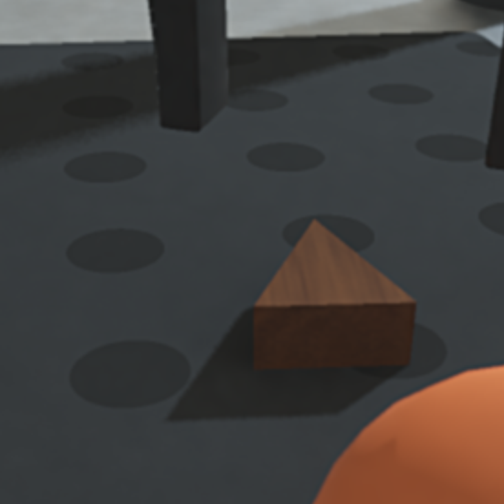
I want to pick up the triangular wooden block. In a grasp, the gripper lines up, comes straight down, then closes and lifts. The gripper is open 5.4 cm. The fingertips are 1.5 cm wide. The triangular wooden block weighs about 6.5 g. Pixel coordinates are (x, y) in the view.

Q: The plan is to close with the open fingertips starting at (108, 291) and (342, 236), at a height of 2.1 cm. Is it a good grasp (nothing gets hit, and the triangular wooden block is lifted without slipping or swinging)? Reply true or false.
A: false
